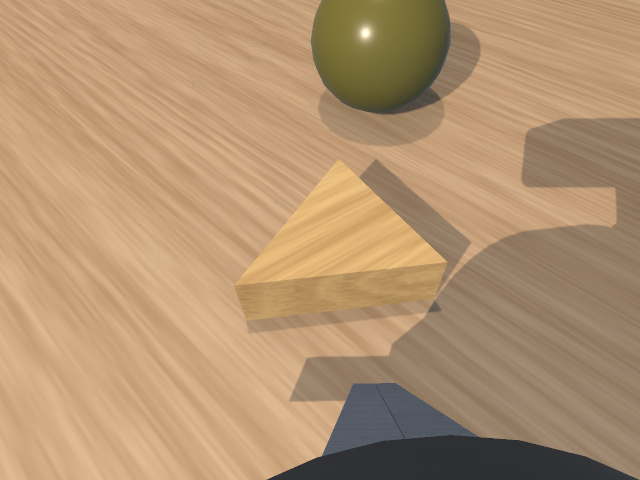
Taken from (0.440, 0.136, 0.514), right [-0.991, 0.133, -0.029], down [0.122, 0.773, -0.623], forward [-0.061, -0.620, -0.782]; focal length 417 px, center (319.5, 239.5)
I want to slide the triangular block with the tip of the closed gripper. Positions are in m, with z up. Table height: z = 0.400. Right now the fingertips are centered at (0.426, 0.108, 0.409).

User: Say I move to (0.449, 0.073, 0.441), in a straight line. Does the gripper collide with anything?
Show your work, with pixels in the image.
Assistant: Path of the gripper's tip: (374, 414) to (253, 231)
Height above the table: 0.009 m to 0.041 m
Nothing is in the way.
Answer: No

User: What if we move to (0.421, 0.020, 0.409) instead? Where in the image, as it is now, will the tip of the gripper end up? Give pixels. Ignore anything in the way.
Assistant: (335, 168)
